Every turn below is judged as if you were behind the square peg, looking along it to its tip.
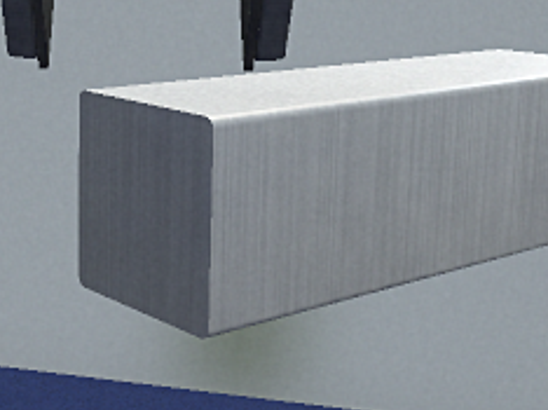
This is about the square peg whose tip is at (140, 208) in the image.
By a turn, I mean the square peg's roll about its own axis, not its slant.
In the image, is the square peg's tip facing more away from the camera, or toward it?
Toward
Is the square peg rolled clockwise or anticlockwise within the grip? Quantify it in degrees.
Anticlockwise, 6 degrees
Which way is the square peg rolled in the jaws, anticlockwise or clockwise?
Anticlockwise
